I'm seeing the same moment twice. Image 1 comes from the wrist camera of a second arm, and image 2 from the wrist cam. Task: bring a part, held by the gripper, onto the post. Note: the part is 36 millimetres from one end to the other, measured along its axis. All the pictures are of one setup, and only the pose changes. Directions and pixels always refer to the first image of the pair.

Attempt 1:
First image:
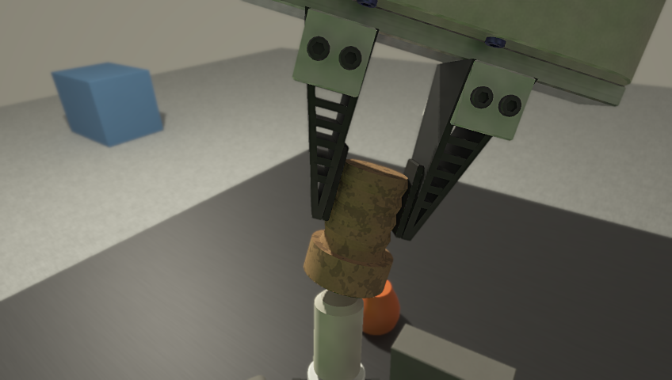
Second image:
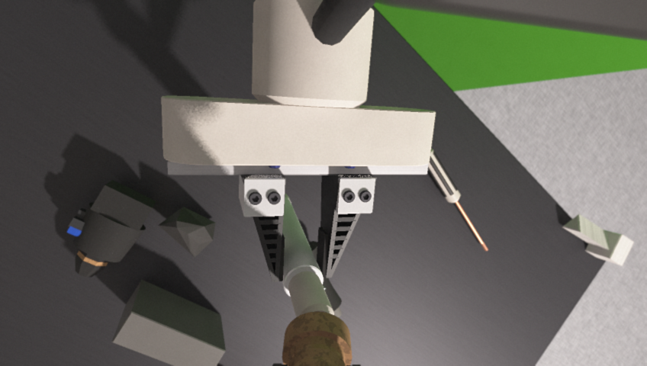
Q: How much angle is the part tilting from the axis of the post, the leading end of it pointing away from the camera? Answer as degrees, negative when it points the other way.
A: -4
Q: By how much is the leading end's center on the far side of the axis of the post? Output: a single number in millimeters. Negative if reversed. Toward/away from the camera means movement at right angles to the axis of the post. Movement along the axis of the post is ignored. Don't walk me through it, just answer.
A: +2.3

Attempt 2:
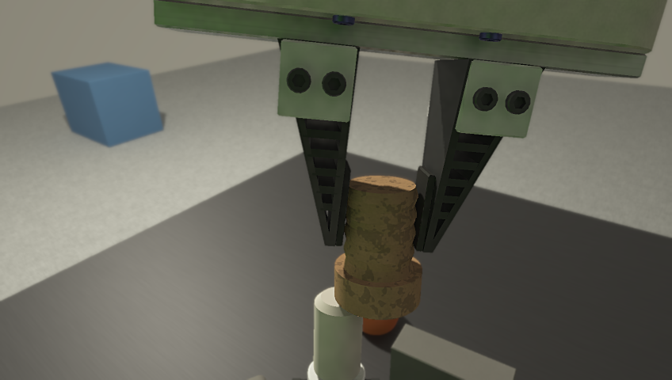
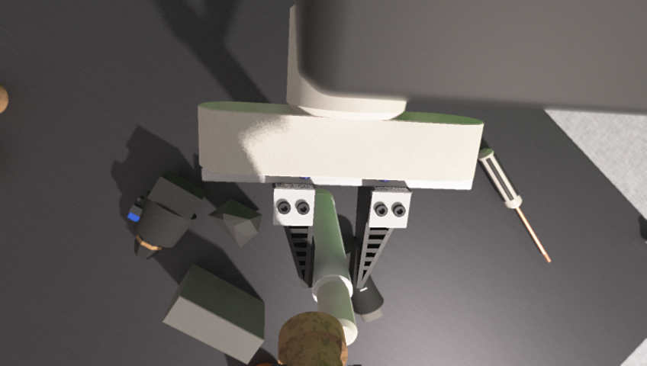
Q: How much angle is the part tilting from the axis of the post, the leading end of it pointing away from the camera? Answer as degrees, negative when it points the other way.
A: -1
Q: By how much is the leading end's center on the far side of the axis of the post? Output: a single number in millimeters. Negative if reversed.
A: -1.2

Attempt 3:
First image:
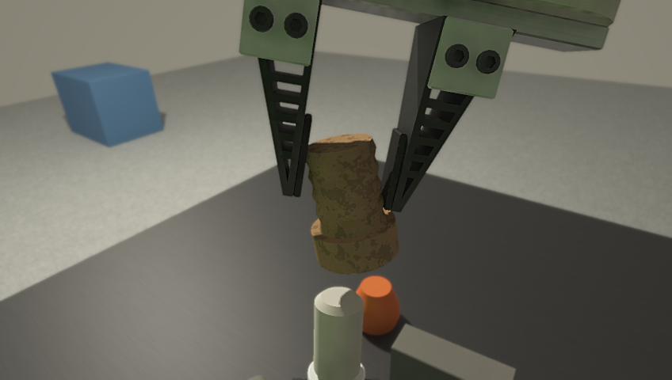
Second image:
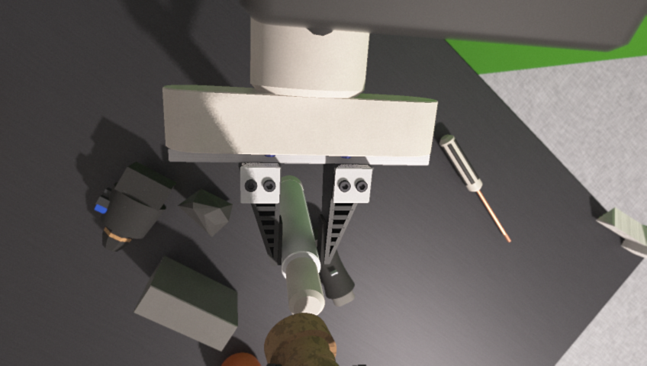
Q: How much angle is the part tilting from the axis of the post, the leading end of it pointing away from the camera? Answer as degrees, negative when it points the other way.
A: +4
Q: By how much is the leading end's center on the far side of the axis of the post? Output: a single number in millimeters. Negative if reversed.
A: +5.1

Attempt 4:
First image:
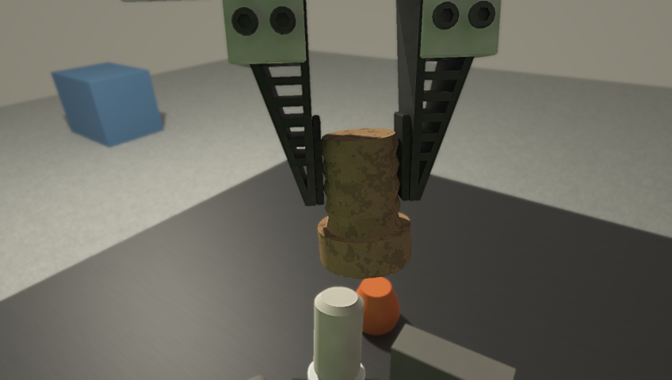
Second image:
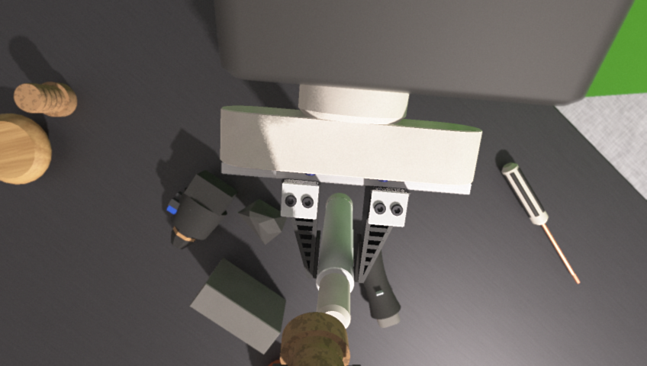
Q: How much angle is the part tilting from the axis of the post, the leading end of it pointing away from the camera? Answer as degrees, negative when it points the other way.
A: +1
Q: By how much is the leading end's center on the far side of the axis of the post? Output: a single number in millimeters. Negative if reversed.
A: -4.7

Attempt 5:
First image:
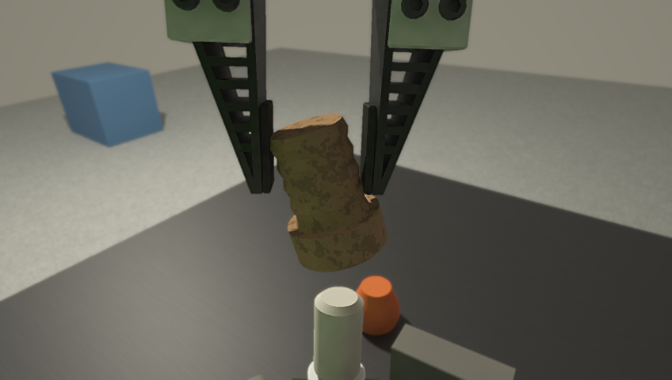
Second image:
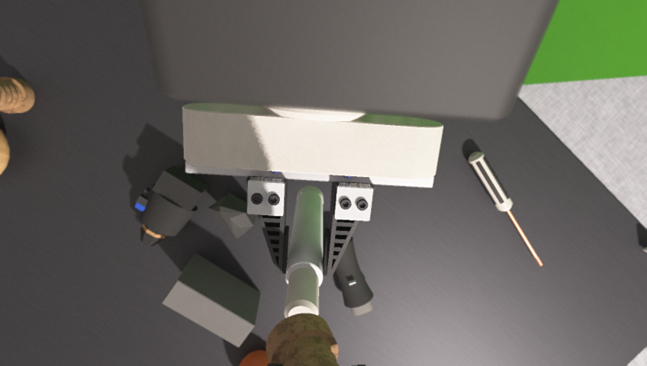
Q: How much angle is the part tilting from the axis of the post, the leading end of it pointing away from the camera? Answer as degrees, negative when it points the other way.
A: +5
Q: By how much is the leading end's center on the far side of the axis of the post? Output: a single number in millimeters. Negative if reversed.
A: -6.0

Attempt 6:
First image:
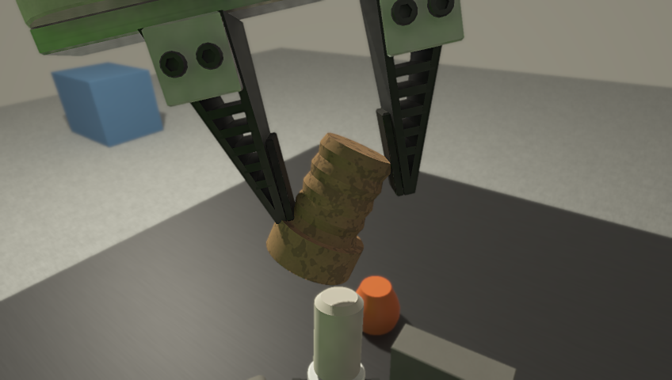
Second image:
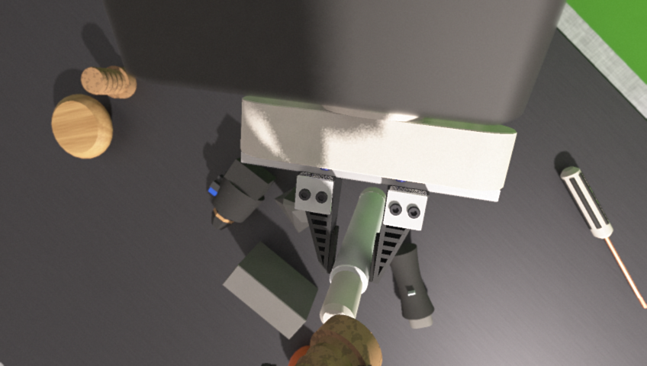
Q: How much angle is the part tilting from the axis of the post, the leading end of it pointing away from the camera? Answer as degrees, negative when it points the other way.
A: -2
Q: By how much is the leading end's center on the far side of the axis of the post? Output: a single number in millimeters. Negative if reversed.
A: -4.8
